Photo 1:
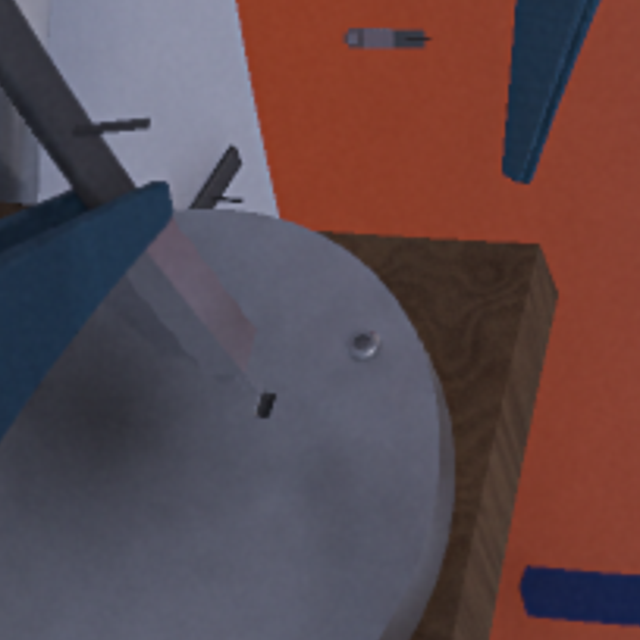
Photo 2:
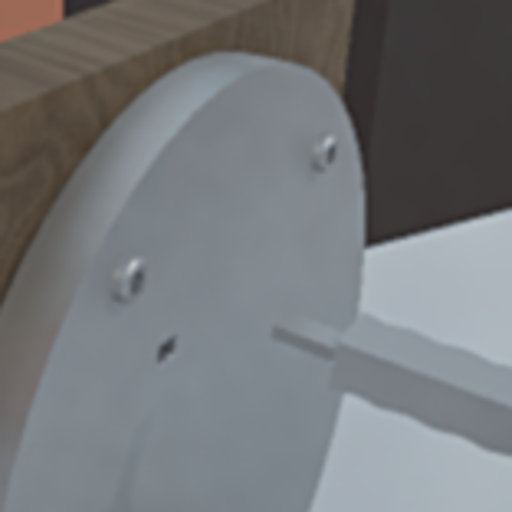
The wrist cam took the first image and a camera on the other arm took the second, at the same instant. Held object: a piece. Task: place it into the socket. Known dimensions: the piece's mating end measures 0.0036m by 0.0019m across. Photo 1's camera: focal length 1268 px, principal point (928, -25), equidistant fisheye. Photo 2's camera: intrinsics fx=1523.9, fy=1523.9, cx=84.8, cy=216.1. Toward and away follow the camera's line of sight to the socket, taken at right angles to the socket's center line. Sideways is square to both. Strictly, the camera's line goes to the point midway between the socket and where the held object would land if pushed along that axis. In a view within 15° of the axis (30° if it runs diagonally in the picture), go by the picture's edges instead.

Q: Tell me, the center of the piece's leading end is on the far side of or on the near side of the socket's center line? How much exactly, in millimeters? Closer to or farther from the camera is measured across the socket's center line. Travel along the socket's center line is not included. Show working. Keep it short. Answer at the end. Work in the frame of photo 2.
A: Photo 2: leading end at (279, 324), socket at (167, 350)
Photo 1: leading end at (259, 384), socket at (265, 404)
Let g be the gap along the axis, d the offset away from photo 2's camera, and s the offset downward in photo 2
s ≈ -6.4 mm
In photo 2 it looks 10.7 mm out along the axis: 0.92 g + 0.4 d + 0.01 s = 10.7
In photo 1 it looks 0.9 mm across the axis (right is positive): -0.98 d - 0.2 s = 0.9
Solving: g = 11.5 mm, d = 0.4 mm
So: Far side, 0.4 mm
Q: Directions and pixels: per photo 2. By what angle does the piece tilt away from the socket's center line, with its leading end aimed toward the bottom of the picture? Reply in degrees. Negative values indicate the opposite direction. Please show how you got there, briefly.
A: Leading end at (279, 324)
20 mm back along its center line: (454, 390)
If it were straight, that would be at (456, 378)
The difference has a component of 12.7 px toward the bottom of the picture
At about 9.76 px/mm, that's 12.7 / 9.76 = 1.3 mm
Its back end leans asin(1.3 / 20) = 4° that way, so its leading end points toward the top of the picture
So: -4
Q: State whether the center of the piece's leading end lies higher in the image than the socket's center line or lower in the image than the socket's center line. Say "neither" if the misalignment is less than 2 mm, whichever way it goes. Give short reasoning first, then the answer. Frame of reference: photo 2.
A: Leading end at (279, 324), socket at (167, 350)
Gap along the axis ≈ 11.6 mm
Pushed straight in, it lands at (185, 296)
Its miss has a component of 57.0 px toward the top of the picture
Scale that way ≈ 8.95 px/mm
Offset = 57.0 / 8.95 = 6.4 mm
So: Higher
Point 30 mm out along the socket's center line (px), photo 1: (174, 277)
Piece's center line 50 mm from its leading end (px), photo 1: (59, 122)
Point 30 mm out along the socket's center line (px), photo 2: (423, 432)
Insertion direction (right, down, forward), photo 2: [-0.85, -0.24, 0.47]
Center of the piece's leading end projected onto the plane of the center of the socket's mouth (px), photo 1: (292, 429)
